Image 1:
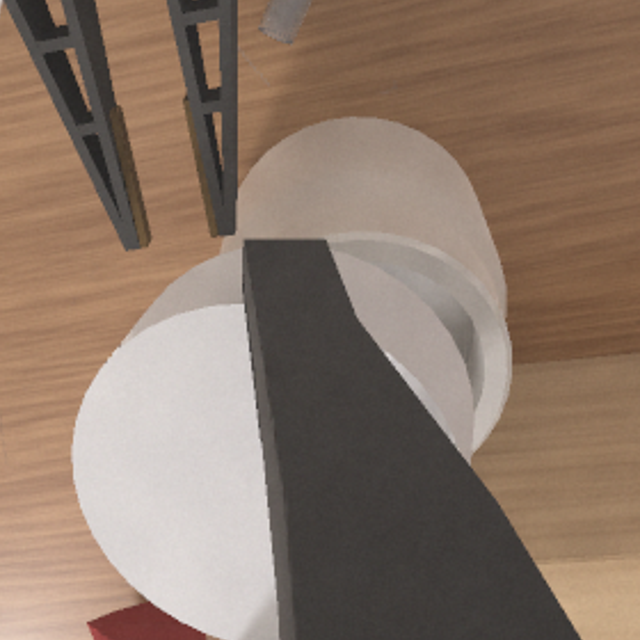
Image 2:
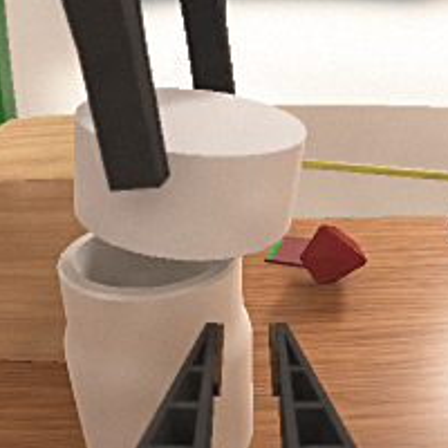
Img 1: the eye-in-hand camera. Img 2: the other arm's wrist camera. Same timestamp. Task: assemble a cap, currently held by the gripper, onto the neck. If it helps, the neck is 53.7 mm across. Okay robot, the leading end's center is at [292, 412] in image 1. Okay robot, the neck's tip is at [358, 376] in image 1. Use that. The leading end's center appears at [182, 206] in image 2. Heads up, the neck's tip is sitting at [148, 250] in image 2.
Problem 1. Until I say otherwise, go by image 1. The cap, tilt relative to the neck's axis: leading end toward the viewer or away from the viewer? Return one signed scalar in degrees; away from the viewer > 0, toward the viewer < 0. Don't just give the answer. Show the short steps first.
Leading end at [292, 412]
20 mm back along its center line: [268, 471]
If it were straight, that would be at [287, 475]
The difference has a component of 2.9 px toward the viewer
At about 5.55 px/mm, that's 2.9 / 5.55 = 0.5 mm
Its rear end leans asin(0.5 / 20) = 1° that way, so its leading end points away from the viewer
Final answer: 1

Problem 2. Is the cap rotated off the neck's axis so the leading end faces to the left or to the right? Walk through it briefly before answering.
Leading end at [292, 412]
20 mm back along its center line: [268, 471]
If it were straight, that would be at [287, 475]
The difference has a component of 19.6 px to the left
At about 6.56 px/mm, that's 19.6 / 6.56 = 3.0 mm
Its rear end leans asin(3.0 / 20) = 9° that way, so its leading end points to the right
Final answer: right
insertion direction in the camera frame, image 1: [0.12, -0.48, 0.87]
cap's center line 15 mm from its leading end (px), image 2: [187, 155]
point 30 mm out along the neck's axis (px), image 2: [139, 150]
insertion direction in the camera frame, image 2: [0.02, 0.89, 0.46]
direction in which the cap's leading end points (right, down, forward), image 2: [-0.13, 0.86, 0.50]
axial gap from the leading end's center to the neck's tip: 14.3 mm
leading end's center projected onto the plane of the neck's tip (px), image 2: [185, 253]
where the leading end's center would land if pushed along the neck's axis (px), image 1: [294, 373]
